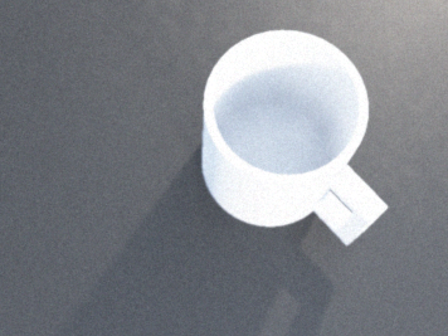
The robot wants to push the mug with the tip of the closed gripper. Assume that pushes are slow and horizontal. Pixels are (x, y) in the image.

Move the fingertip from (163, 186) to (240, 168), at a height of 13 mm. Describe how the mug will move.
It slides along with almost no turn.
